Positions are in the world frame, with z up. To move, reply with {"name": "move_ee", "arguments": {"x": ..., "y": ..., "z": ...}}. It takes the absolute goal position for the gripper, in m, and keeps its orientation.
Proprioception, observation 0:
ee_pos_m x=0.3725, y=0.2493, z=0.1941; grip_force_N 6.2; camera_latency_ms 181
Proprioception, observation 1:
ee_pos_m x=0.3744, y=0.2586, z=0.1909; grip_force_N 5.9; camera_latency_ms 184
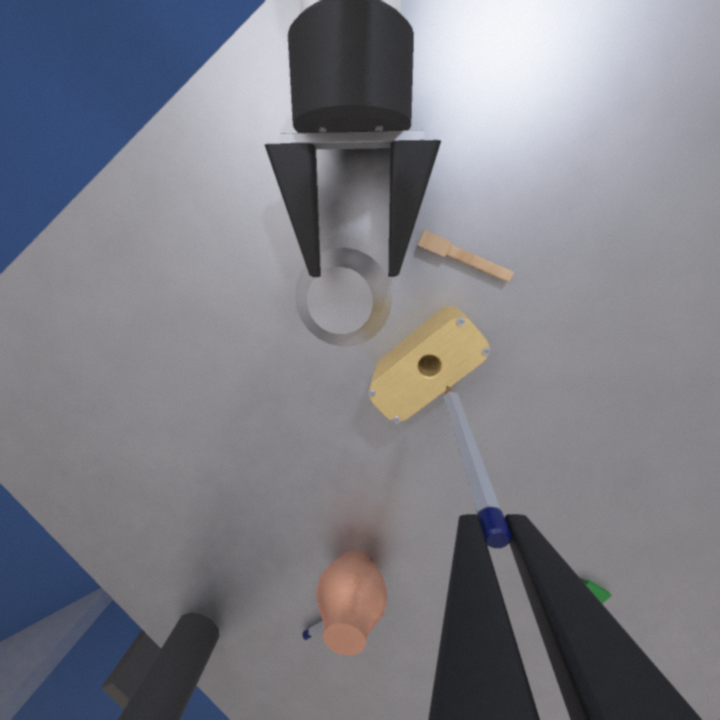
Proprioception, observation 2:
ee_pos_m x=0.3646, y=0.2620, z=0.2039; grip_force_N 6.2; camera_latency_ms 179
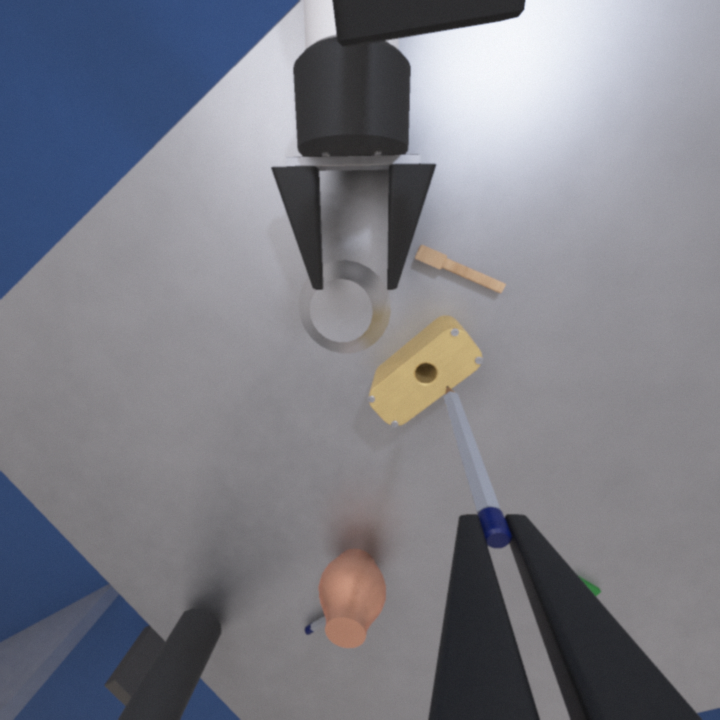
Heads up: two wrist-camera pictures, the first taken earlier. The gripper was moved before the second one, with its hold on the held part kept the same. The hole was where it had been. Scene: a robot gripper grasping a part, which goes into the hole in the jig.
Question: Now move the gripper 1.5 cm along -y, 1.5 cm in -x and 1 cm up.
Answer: {"name": "move_ee", "arguments": {"x": 0.3496, "y": 0.2470, "z": 0.2139}}
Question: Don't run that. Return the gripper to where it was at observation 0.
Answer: {"name": "move_ee", "arguments": {"x": 0.3725, "y": 0.2493, "z": 0.1941}}
